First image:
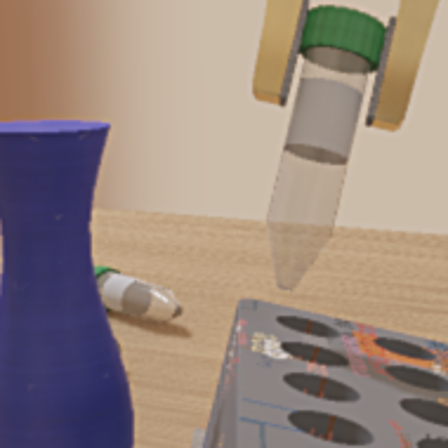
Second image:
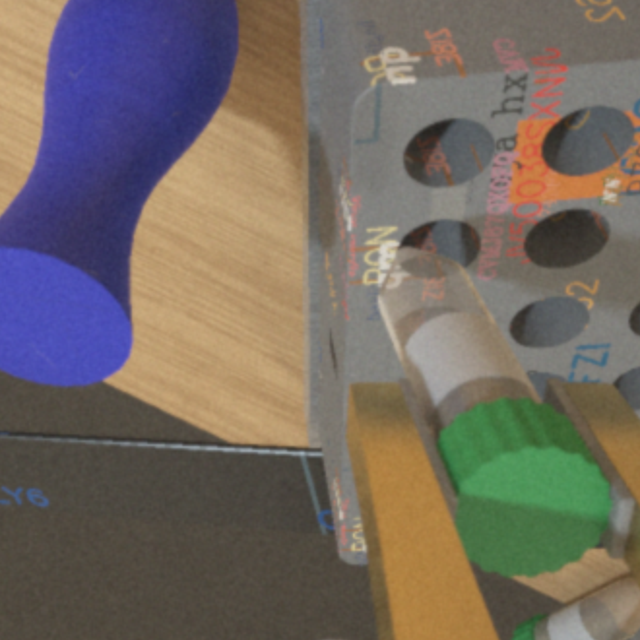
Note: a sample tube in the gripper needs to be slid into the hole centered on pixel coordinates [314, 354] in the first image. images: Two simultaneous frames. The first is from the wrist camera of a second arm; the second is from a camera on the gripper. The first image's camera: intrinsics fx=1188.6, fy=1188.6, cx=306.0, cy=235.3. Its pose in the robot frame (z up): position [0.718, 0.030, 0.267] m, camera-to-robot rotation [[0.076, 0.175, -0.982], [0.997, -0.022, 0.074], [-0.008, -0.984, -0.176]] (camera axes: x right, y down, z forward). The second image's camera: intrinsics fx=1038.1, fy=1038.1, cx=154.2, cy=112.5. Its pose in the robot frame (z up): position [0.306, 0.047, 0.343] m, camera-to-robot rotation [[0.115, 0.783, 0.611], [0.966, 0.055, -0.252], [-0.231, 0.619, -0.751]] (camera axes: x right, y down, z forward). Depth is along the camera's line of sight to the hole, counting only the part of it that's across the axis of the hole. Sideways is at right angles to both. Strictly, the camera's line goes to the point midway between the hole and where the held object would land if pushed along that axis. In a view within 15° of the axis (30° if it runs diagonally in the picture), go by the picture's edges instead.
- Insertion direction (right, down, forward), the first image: [-0.24, 0.96, 0.16]
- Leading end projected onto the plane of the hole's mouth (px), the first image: (273, 333)
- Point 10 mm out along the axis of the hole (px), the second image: (451, 287)
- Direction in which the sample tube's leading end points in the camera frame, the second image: [0.00, -0.34, 0.94]
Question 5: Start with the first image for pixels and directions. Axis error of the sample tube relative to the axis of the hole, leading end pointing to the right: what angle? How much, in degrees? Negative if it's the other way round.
1
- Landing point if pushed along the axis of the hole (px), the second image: (393, 214)
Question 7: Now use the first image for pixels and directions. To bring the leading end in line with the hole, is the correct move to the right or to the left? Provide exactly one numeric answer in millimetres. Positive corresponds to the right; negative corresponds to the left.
10.3
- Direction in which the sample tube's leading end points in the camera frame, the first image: [-0.22, 0.96, -0.16]
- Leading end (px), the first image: (284, 288)
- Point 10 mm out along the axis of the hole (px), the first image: (325, 312)
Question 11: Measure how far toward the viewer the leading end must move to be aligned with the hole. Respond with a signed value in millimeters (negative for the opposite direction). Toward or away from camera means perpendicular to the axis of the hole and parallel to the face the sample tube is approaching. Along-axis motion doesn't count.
9.5
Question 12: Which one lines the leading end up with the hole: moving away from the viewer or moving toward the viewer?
Toward
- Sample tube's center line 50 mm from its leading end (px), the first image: (331, 86)
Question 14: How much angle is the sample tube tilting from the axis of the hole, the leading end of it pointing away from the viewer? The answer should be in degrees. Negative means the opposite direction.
-18
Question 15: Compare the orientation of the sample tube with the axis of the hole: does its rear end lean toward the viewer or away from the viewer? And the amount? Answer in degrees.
Away, 18 degrees
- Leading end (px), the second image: (406, 256)
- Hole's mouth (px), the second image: (438, 249)
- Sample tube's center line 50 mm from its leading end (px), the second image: (489, 428)
